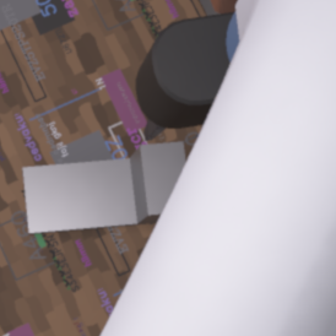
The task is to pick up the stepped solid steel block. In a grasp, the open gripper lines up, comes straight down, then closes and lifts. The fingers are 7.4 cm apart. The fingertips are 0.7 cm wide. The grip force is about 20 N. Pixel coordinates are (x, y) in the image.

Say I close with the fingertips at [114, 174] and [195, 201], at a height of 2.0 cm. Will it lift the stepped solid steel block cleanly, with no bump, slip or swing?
No.
